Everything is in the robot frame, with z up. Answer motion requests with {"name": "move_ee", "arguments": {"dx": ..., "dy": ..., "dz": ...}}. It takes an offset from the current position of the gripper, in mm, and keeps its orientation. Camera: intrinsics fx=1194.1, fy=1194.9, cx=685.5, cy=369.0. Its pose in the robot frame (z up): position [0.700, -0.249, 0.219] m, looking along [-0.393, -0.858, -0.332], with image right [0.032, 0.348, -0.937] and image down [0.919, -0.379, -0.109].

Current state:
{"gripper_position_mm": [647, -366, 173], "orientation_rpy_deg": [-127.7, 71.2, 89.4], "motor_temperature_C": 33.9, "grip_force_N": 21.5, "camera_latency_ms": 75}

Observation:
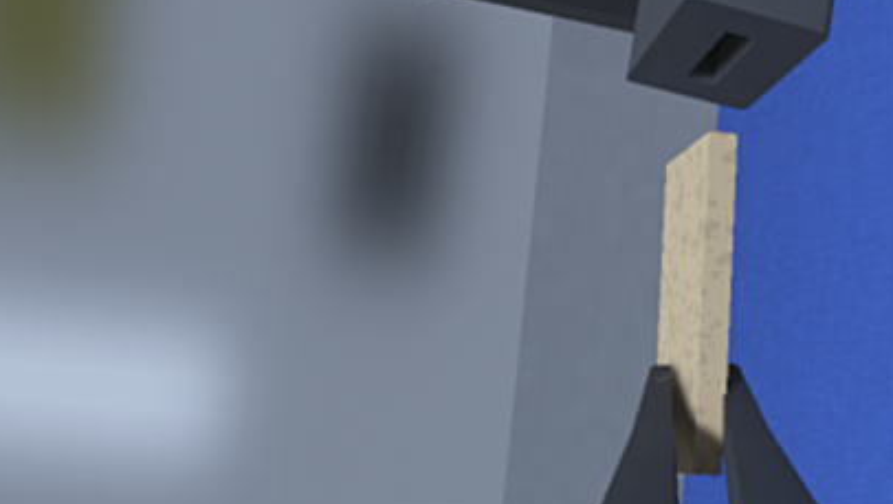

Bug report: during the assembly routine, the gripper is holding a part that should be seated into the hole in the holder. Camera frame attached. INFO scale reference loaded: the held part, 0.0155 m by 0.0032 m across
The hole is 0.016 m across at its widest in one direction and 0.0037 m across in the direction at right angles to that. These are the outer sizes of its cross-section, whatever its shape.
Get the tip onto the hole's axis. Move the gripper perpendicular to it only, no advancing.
{"name": "move_ee", "arguments": {"dx": 1, "dy": 2, "dz": 0}}
